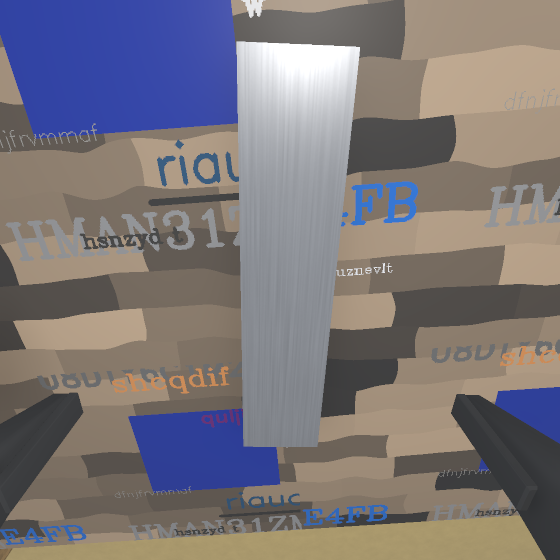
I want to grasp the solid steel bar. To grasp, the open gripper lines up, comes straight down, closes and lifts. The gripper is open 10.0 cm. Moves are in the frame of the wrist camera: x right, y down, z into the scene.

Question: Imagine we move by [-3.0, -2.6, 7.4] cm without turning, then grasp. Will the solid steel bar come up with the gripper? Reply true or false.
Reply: false
